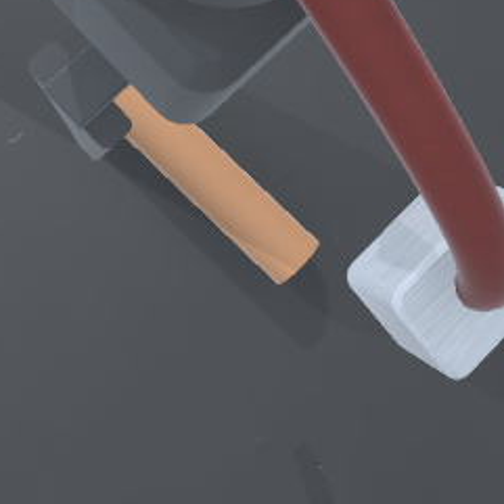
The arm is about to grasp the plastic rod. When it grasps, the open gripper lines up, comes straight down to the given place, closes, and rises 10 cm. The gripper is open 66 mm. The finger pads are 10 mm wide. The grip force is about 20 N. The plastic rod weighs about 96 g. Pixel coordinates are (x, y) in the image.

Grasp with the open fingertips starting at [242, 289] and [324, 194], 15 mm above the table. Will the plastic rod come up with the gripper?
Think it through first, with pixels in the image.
Way in: clear.
The fingers overlap it by 16 mm from their tips.
Width at the pads: 30 mm
Once gripped, the pads press on it head-on.
Weight: about 96 g
Center of mass: [196, 165], 60 mm horizontally from the middle of where it's gripped
The pads can hold that.
Answer: Yes
